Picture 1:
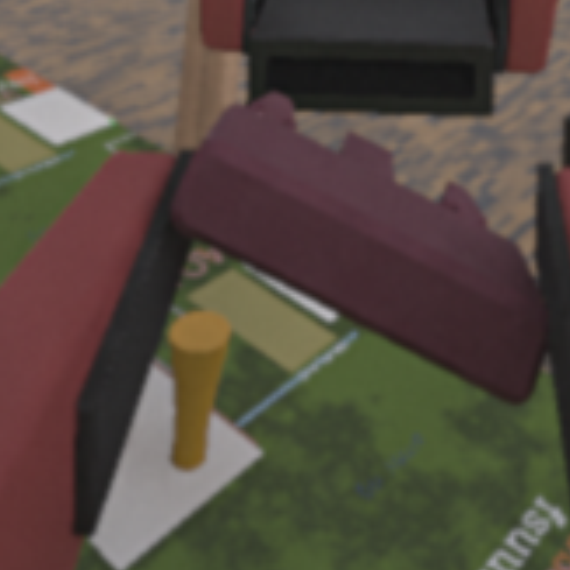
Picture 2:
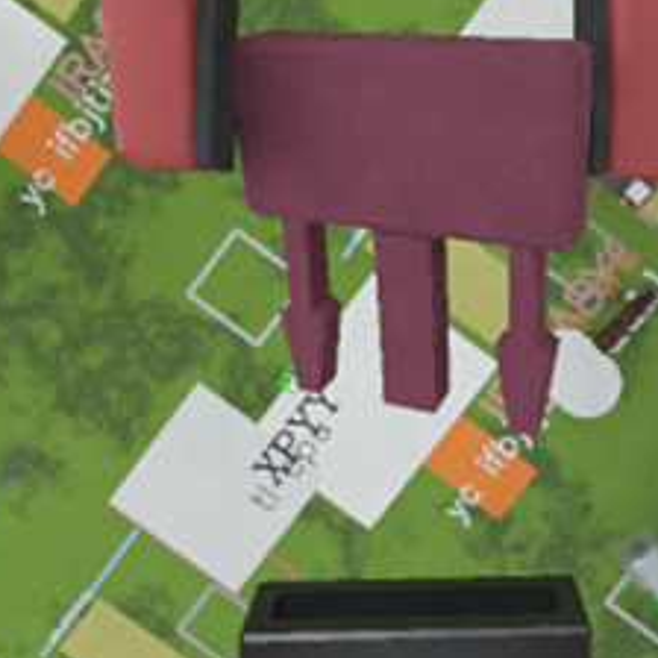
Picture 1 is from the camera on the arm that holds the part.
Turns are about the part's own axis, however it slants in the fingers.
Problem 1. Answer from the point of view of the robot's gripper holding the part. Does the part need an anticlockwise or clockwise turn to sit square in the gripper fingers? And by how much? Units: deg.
22° anticlockwise

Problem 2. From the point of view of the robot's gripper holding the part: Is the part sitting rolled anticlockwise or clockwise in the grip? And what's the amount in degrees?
22° clockwise

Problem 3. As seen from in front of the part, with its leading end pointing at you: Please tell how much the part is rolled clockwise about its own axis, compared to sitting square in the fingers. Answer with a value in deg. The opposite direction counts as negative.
-22

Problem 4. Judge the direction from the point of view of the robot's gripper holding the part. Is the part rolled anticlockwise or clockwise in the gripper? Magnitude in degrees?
22° clockwise
